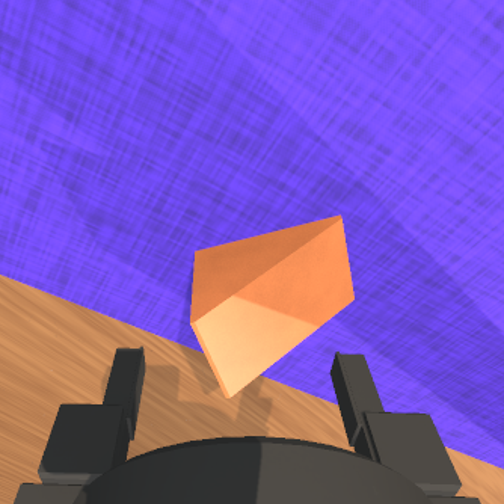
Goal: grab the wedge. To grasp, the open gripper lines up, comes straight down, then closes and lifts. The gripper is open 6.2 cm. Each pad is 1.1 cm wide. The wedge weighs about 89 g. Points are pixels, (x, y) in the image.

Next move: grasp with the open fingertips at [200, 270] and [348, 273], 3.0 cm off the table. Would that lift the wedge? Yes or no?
No
